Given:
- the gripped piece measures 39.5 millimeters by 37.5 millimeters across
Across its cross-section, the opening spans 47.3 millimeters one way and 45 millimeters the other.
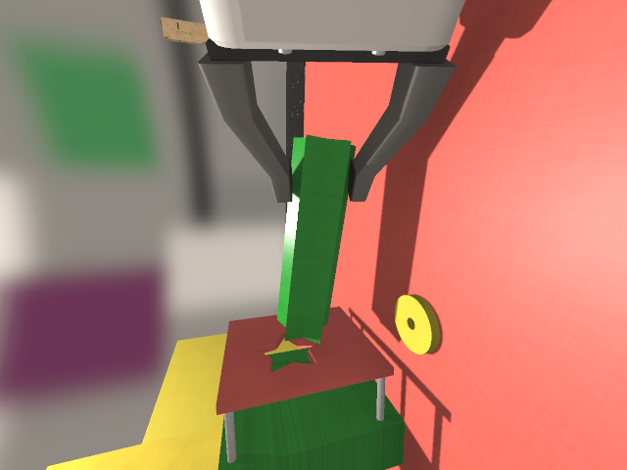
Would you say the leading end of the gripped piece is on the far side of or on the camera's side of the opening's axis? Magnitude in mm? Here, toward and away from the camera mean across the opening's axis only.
Far side, 4.9 mm
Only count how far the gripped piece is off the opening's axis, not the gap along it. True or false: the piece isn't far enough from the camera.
False
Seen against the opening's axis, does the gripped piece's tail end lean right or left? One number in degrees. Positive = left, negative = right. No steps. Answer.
-7
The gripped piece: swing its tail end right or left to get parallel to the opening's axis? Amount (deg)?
Left, 7 degrees
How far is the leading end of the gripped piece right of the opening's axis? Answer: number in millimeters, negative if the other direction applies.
10.4
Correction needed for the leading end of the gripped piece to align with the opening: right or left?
Left
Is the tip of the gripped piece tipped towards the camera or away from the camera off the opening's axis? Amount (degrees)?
Away, 8 degrees
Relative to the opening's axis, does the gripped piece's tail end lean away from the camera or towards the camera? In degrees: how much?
Towards, 8 degrees
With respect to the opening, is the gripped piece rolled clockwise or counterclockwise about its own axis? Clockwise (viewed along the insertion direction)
Clockwise
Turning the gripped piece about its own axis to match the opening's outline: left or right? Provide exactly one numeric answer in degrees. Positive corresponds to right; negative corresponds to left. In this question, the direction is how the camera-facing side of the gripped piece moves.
13
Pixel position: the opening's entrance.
[288, 349]
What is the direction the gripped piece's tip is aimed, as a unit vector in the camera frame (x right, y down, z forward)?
[-0.12, 0.95, 0.27]
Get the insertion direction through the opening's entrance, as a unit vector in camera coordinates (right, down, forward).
[0.01, 0.99, 0.14]
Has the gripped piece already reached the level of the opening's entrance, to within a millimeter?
No
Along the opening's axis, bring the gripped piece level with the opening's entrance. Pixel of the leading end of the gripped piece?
[302, 344]
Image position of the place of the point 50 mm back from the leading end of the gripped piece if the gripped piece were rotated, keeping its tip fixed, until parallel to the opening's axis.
[301, 261]
